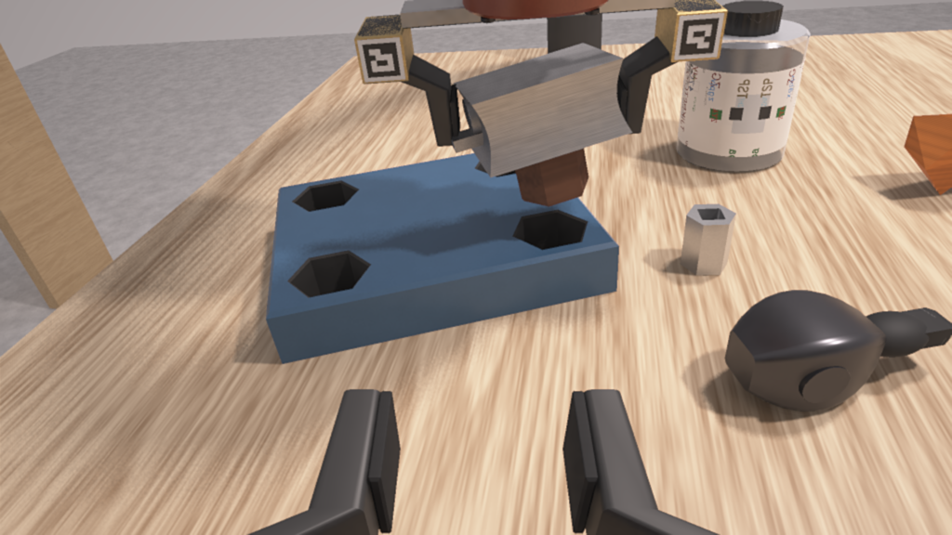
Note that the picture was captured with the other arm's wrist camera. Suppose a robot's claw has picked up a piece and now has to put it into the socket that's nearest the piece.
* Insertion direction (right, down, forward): [0.09, 0.82, 0.56]
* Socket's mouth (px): (550, 228)
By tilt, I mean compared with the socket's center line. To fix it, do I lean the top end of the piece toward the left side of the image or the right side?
Right side
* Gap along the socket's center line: 17.0 mm
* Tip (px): (556, 190)
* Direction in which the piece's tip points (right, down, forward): [0.25, 0.83, 0.49]
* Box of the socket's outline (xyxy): [515, 211, 585, 247]
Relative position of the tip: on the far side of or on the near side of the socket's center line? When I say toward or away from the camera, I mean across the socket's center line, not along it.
Far side
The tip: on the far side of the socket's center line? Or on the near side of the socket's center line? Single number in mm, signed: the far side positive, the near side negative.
3.0
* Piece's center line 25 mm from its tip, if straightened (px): (555, 135)
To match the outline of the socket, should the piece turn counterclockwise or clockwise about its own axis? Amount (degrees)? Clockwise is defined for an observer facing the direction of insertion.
1° counterclockwise
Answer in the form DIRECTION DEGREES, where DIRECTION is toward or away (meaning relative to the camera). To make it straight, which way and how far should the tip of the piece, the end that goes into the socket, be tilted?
away 3
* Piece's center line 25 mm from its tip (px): (545, 135)
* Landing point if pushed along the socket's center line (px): (556, 225)
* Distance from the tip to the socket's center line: 4.0 mm
